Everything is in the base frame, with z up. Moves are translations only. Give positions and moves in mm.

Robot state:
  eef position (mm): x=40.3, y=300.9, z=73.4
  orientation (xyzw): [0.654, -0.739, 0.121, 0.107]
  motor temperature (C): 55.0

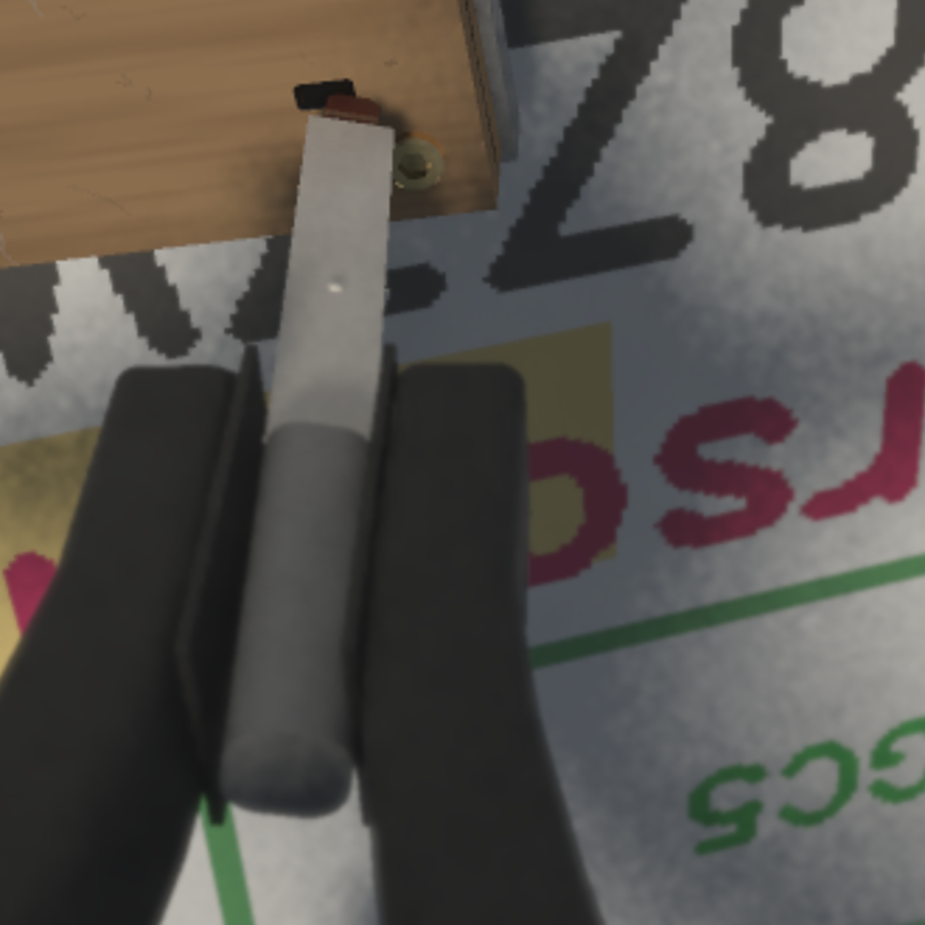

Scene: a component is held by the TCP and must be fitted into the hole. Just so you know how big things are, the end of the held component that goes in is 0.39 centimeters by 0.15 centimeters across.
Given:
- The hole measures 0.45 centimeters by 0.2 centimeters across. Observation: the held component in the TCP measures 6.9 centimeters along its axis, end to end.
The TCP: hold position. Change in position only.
x=0.0, y=0.0, z=0.0
